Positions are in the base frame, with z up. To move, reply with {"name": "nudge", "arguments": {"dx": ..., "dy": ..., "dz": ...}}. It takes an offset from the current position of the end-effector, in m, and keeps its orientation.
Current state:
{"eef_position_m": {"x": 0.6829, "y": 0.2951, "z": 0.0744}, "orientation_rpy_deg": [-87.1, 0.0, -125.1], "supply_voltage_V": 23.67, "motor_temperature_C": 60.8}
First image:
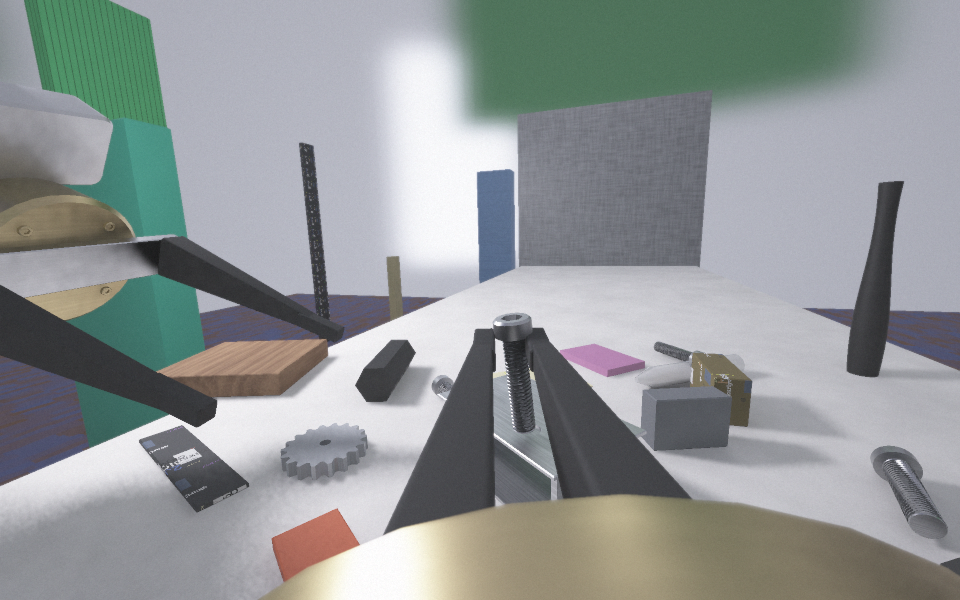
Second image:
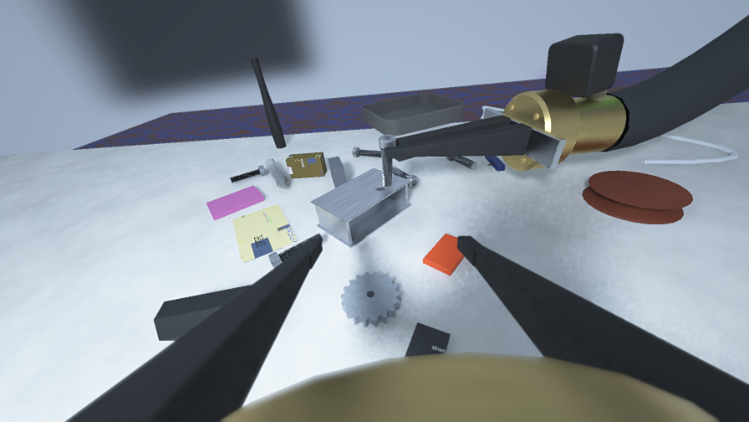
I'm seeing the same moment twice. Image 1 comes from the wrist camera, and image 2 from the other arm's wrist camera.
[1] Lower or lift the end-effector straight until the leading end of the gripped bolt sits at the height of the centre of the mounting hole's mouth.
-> {"name": "nudge", "arguments": {"dx": 0.0000, "dy": 0.0000, "dz": -0.0041}}
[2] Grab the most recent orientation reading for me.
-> [-87.1, 0.0, -125.1]
